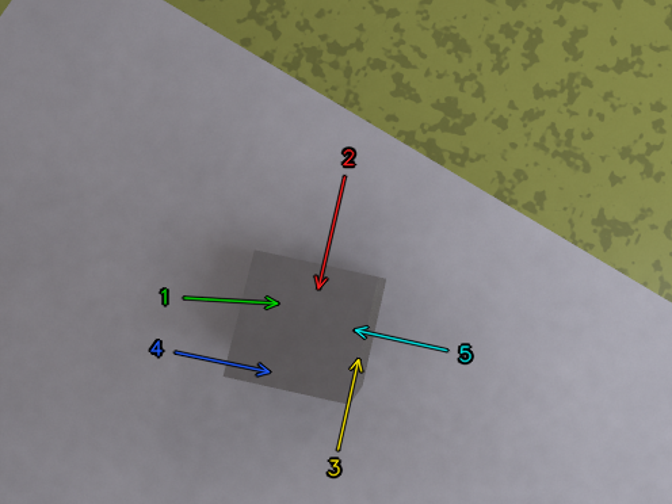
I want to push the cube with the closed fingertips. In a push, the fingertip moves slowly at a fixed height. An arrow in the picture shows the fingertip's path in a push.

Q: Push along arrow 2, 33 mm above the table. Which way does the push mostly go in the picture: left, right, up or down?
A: down

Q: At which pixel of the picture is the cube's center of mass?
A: (312, 323)

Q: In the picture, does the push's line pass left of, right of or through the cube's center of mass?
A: Through it

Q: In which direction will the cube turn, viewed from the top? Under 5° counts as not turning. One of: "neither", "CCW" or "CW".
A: neither
